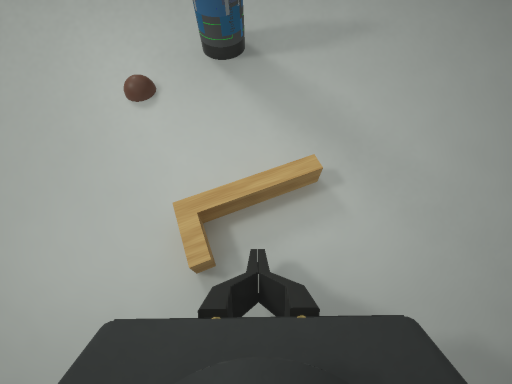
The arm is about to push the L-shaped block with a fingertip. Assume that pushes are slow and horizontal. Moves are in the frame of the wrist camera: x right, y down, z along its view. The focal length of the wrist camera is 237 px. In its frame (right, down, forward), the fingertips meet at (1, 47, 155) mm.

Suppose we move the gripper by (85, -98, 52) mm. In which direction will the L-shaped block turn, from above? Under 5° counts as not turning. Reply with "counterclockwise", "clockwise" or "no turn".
no turn

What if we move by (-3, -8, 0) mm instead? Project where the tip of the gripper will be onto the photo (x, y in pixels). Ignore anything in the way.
(252, 250)

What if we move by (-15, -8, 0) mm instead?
(235, 251)

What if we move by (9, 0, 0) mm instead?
(270, 262)

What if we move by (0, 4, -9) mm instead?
(258, 274)
